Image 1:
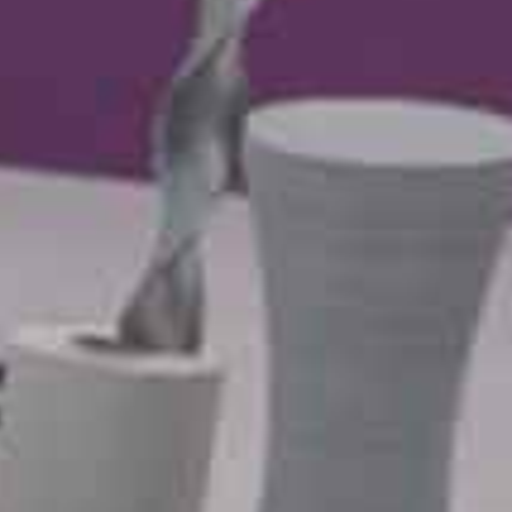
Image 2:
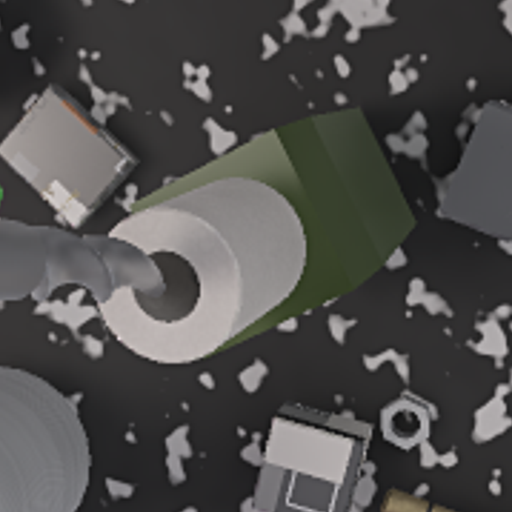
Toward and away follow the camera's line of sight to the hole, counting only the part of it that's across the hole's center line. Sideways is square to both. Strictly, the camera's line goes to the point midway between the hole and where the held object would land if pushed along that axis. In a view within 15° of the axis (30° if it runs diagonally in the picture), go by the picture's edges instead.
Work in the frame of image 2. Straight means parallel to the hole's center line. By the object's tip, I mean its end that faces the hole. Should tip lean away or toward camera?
toward
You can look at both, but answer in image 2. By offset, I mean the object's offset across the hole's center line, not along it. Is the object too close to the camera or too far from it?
Too far
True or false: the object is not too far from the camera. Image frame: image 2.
False
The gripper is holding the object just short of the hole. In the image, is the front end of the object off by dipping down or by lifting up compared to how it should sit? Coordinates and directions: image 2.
down
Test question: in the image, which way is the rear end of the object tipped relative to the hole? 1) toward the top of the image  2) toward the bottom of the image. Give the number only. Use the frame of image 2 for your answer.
1
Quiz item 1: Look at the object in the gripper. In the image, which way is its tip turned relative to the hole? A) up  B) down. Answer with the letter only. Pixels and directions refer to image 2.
B
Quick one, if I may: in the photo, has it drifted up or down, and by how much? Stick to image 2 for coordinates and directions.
Up, 3 mm
